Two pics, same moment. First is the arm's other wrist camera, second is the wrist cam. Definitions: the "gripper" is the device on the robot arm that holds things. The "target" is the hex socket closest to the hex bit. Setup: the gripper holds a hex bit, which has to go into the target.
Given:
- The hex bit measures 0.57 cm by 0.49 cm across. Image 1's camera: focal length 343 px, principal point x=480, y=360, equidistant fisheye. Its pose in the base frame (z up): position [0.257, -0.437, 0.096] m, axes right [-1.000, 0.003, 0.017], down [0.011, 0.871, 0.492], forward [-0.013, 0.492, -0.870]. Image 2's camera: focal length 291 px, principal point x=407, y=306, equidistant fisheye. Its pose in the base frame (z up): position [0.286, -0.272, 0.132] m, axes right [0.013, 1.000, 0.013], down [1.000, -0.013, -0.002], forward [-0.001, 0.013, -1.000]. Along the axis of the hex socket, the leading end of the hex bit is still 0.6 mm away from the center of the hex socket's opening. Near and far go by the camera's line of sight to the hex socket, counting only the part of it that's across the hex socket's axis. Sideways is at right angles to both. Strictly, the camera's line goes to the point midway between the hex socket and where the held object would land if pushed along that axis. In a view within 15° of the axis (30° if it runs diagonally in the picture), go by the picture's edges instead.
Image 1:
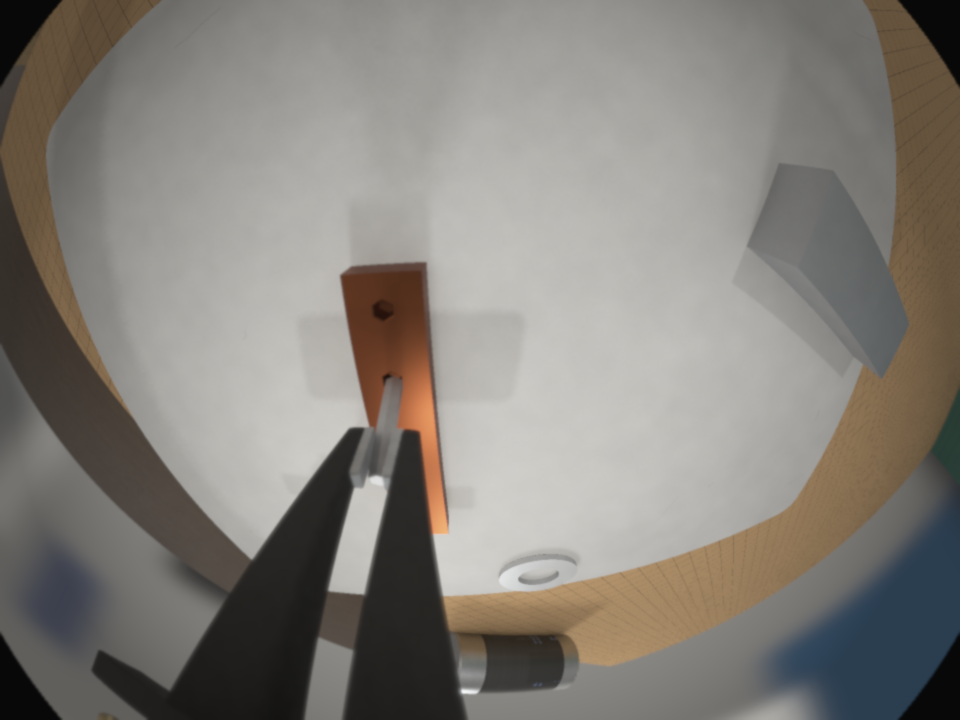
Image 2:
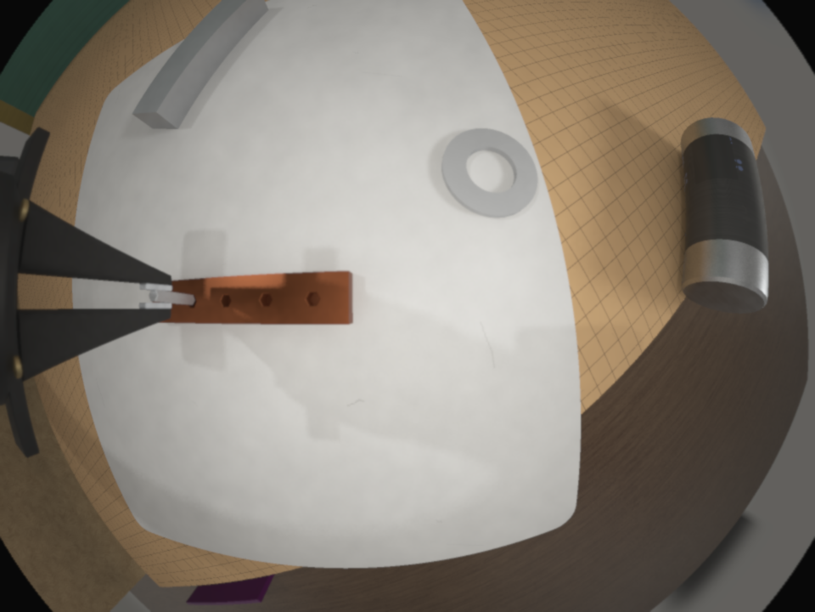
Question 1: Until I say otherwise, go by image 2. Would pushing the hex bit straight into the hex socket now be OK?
No. Swing the hex bit's rear end 2 deg toward the bottom of the picture and 11 deg further from the camera, pivoting on its leading end. Move the hex bit 0.9 mm toward the bottom of the picture. Then slide it straight in.
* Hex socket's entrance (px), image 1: x=392, y=381
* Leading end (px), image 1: x=395, y=382
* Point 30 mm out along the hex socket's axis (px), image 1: x=369, y=449
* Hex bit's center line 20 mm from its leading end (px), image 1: x=385, y=434
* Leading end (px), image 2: x=190, y=299
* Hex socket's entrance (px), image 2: x=191, y=301
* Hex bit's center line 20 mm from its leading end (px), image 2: x=170, y=297
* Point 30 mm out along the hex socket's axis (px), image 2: x=150, y=300
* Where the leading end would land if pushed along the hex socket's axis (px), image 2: x=191, y=300
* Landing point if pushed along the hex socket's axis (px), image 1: x=395, y=381

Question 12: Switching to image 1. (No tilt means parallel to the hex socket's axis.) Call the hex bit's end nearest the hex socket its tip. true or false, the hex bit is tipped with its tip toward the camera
true

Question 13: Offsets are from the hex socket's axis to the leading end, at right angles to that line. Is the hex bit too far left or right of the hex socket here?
right
